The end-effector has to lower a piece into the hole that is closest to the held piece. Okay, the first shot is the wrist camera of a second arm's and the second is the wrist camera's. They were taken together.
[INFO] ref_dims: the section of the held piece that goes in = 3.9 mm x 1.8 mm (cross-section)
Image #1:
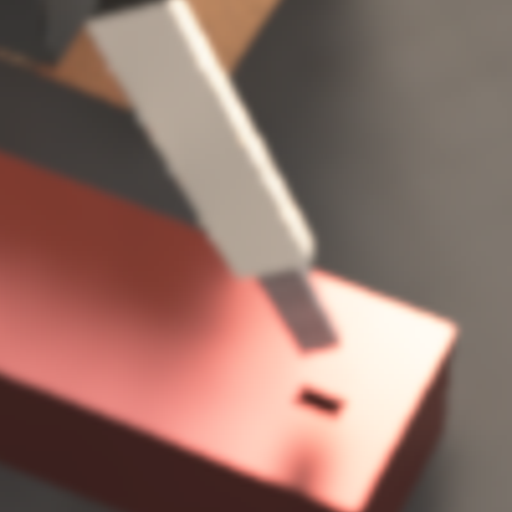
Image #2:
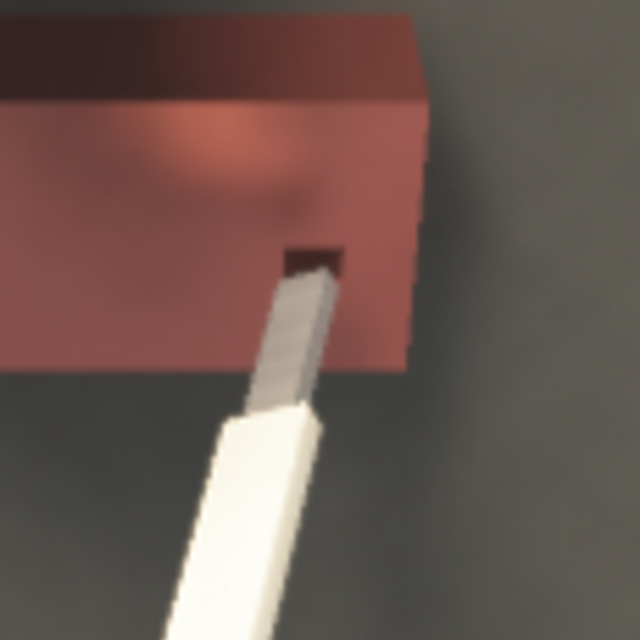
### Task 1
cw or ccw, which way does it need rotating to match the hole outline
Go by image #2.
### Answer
cw

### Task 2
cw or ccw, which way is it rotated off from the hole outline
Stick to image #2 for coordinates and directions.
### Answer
ccw

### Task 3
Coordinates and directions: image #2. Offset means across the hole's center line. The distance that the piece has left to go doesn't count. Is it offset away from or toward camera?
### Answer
Toward

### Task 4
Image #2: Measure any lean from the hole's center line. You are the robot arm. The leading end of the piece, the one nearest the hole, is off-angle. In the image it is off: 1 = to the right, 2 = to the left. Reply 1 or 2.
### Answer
1

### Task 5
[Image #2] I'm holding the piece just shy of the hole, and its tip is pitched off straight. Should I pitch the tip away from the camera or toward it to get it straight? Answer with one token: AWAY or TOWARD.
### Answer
AWAY
